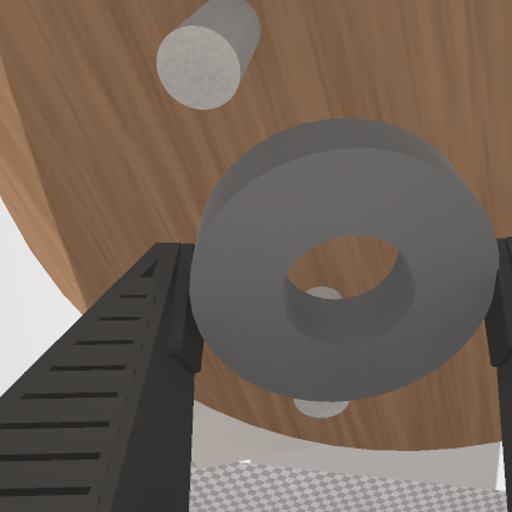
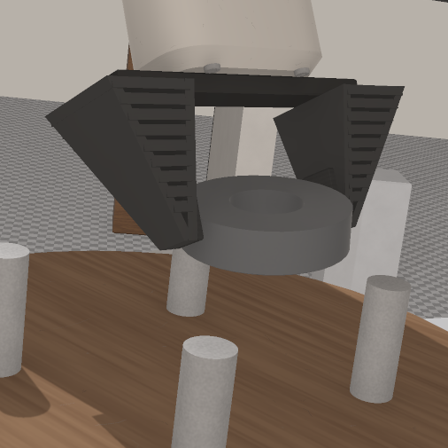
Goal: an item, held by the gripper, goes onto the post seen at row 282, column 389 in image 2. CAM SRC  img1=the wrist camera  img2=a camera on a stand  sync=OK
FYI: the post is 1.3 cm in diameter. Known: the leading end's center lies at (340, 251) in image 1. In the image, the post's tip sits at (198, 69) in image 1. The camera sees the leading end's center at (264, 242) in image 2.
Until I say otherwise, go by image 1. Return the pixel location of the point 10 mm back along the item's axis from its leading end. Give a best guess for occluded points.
(347, 282)
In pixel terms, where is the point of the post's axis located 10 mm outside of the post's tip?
(185, 87)
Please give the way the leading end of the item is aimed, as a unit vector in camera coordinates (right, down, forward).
[-0.14, -0.53, 0.84]
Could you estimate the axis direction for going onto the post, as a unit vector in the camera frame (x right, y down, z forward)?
[-0.05, -0.52, 0.85]
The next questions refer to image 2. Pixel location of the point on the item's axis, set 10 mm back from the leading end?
(266, 211)
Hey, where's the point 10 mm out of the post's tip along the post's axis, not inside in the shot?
(394, 250)
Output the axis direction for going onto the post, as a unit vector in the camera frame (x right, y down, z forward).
[-0.13, 0.96, 0.25]
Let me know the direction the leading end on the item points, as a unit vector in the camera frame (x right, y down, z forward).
[-0.06, 0.95, 0.30]
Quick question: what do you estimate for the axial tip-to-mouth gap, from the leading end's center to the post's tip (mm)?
3.7 mm
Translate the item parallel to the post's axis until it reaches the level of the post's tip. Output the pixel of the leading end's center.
(263, 254)
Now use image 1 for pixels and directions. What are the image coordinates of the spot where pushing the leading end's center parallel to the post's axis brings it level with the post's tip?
(339, 240)
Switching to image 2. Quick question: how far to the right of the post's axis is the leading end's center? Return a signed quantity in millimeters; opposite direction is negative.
-38.1
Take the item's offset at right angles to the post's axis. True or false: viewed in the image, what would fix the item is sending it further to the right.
True
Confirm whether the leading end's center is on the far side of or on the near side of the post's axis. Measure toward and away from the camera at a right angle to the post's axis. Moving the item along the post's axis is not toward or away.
Far side
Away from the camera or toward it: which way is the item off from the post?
away
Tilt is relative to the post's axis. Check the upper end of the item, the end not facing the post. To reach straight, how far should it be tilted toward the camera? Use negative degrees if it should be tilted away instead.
-3.2°
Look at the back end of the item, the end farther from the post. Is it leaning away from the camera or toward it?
Toward it
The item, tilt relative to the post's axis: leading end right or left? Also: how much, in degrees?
Right, 4.0°
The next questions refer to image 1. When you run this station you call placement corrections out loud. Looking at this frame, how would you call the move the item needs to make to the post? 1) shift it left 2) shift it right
1
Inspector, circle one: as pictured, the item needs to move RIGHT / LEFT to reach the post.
Left
